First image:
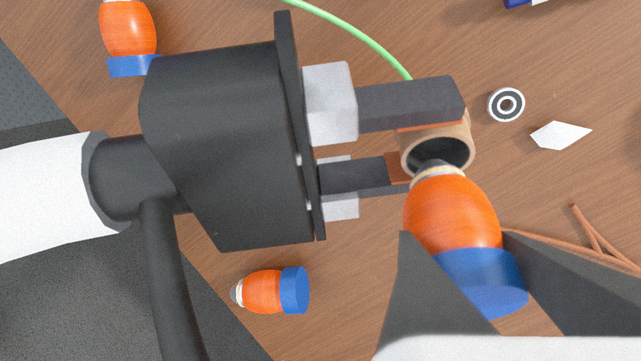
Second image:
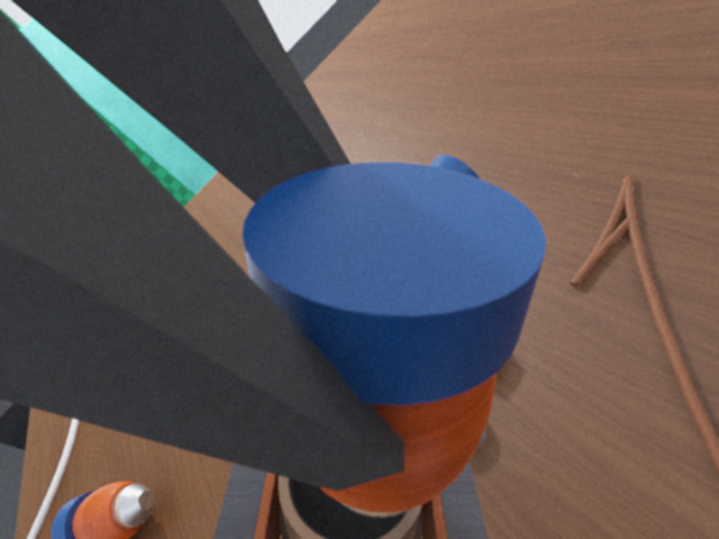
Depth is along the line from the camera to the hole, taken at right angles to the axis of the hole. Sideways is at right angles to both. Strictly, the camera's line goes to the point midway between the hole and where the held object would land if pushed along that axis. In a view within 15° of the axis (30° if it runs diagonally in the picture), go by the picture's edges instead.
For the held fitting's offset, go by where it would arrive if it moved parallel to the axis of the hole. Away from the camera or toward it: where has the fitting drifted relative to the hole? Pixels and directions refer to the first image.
Away from it

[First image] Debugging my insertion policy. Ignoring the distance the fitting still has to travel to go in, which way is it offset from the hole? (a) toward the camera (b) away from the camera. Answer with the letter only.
b

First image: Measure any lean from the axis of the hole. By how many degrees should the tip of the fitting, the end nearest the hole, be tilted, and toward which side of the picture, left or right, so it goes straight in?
3° to the right

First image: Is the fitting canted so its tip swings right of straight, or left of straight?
Left

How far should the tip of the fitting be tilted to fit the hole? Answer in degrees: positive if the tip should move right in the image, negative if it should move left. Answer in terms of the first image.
+3°

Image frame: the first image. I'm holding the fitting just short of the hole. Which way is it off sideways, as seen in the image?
Left.

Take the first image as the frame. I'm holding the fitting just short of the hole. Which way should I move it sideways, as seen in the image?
Right.
